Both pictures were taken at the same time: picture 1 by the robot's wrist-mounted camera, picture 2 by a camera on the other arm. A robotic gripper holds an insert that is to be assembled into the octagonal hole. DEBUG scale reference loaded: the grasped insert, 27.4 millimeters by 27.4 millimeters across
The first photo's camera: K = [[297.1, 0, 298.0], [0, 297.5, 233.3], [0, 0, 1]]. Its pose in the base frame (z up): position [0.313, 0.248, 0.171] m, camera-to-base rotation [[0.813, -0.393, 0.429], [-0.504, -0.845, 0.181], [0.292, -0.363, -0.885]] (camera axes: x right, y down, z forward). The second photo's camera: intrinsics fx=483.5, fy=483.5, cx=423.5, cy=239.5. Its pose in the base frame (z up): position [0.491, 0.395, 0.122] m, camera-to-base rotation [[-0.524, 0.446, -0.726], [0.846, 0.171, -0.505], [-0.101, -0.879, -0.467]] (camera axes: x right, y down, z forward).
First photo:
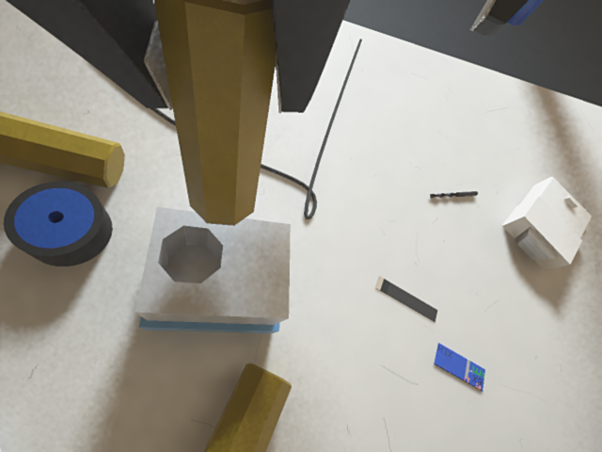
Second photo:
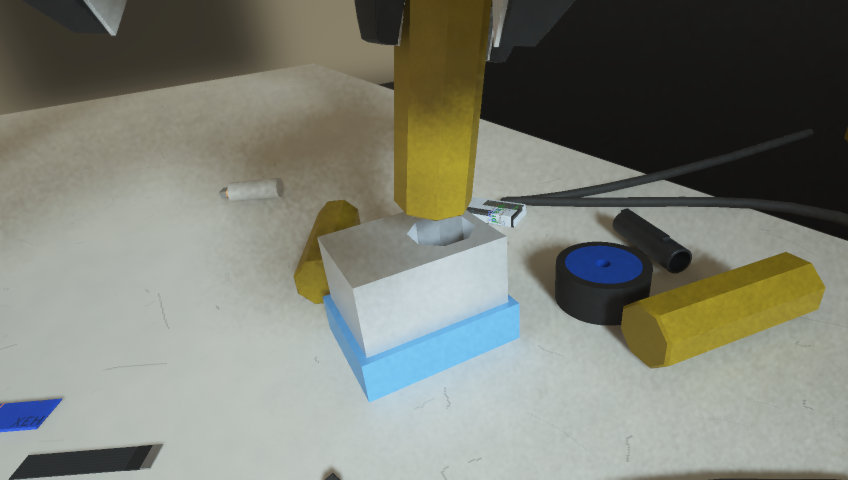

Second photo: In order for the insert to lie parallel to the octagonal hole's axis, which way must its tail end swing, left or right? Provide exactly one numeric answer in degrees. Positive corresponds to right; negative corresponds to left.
-8
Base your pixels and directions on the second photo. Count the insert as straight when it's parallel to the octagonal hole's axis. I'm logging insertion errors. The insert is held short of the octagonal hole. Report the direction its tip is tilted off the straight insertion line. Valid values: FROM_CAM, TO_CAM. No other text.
FROM_CAM
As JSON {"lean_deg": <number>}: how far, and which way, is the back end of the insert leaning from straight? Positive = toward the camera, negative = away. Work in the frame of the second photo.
{"lean_deg": 5}
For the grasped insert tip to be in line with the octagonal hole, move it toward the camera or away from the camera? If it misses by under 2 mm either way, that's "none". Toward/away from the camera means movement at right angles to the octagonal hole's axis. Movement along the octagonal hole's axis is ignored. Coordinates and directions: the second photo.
away
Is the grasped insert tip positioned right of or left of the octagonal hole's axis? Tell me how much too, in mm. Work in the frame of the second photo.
left, 2 mm
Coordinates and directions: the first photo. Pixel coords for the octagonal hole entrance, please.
(192, 253)
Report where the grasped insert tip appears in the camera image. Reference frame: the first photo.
(223, 200)
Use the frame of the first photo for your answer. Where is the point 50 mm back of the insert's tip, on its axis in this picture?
(223, 104)
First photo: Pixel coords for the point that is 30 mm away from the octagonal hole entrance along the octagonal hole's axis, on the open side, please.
(190, 230)
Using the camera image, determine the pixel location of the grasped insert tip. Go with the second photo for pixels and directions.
(432, 203)
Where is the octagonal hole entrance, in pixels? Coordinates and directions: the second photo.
(441, 229)
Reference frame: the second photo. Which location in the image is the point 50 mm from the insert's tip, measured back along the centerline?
(439, 68)
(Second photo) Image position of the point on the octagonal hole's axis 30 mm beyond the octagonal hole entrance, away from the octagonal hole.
(435, 165)
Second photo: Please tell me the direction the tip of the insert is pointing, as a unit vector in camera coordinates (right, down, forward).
[-0.04, 0.84, 0.54]
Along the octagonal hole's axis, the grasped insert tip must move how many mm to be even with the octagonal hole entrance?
23 mm
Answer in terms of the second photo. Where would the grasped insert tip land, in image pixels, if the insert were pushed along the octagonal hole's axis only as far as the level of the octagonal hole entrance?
(437, 255)
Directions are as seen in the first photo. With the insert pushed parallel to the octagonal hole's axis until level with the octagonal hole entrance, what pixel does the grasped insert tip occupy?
(220, 220)
